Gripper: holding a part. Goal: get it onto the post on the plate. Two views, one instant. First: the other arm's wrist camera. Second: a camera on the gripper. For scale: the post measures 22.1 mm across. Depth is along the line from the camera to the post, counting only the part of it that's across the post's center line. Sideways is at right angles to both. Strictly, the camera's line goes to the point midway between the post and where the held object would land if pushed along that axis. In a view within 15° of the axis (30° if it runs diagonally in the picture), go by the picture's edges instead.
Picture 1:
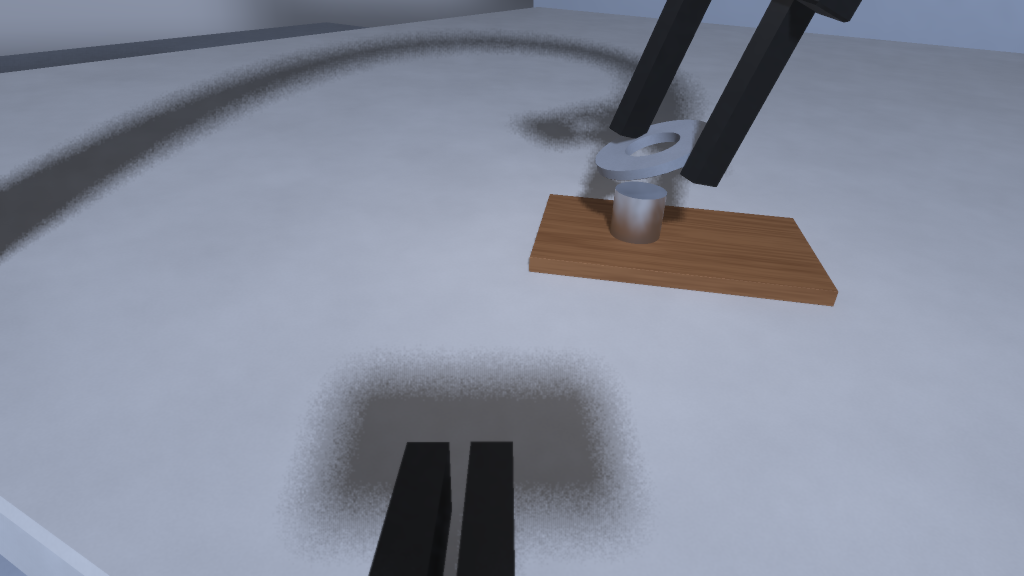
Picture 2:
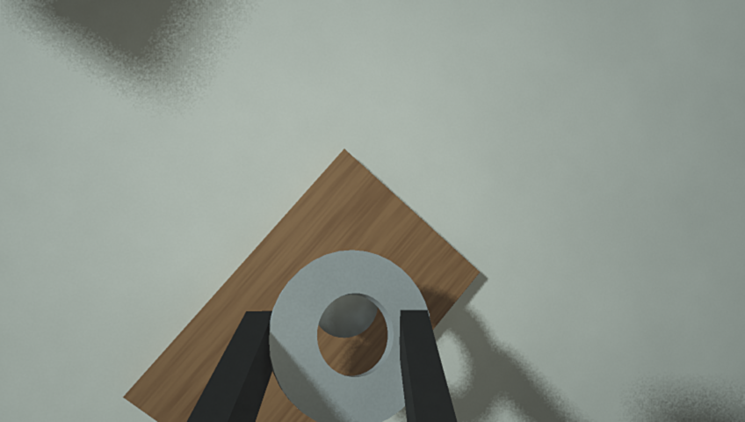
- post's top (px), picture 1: (641, 190)
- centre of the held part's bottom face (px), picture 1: (654, 153)
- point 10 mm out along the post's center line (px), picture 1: (644, 167)
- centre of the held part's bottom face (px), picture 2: (351, 334)
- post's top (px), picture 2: (345, 305)
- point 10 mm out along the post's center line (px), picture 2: (349, 313)
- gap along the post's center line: 15 mm
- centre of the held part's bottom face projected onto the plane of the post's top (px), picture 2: (346, 318)
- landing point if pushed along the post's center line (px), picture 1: (648, 188)

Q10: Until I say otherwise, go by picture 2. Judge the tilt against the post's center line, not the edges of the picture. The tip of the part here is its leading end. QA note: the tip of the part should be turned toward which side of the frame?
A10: Right

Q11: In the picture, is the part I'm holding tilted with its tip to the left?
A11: Yes

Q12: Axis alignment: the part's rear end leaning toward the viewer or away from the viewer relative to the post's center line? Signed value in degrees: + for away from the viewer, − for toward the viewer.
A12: -14

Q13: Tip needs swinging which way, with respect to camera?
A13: Toward the camera.

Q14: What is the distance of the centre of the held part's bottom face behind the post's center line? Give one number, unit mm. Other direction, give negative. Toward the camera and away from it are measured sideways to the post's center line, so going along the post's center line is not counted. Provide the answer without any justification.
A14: 4

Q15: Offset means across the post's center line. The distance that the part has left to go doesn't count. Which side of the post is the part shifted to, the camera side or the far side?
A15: The far side, 4 mm.
